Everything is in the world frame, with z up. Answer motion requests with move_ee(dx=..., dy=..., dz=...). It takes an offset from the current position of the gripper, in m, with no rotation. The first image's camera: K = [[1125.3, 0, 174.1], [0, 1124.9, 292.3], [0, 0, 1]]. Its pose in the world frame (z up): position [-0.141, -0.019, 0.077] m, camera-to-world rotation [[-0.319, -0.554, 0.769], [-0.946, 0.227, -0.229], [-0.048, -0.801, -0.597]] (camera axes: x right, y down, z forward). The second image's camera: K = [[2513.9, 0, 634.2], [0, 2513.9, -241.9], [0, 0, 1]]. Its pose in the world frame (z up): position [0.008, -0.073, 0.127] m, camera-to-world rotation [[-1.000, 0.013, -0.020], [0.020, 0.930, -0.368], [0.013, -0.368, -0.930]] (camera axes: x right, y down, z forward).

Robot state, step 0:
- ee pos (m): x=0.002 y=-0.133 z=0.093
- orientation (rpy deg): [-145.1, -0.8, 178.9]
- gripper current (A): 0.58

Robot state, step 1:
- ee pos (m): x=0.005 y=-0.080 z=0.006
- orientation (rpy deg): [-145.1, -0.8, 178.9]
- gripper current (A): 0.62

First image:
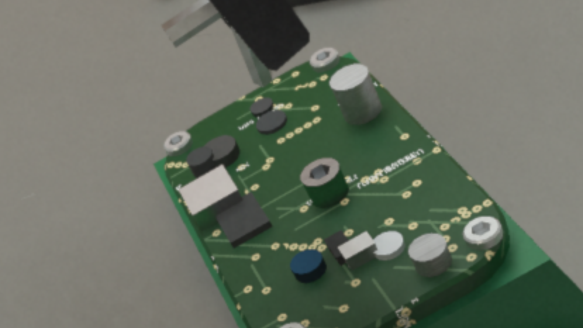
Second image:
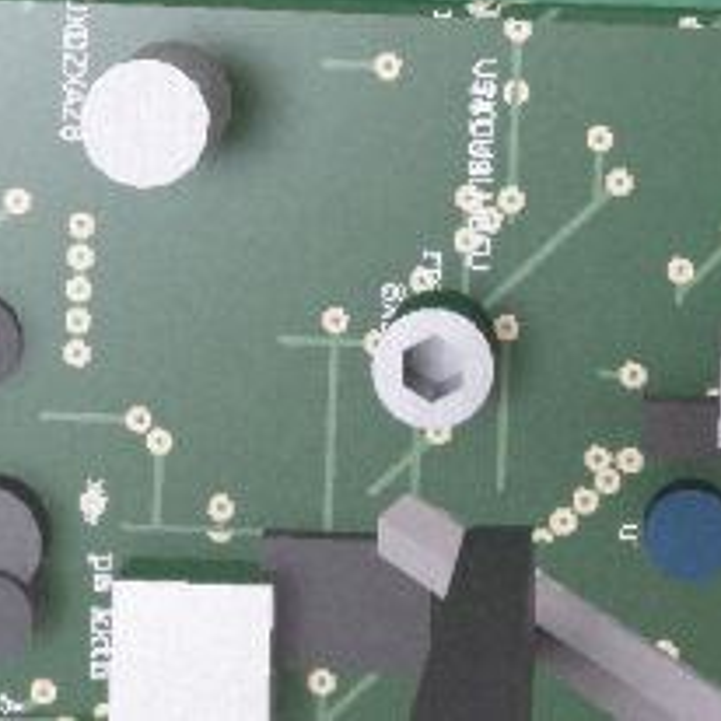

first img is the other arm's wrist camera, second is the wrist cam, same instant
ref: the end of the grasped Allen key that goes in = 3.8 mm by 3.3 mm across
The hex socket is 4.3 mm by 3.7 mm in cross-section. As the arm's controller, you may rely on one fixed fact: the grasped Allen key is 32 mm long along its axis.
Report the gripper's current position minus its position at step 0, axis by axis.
x=0.003 y=0.053 z=-0.087

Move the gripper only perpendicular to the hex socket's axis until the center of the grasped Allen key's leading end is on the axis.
move_ee(dx=0.000, dy=-0.002, dz=0.001)
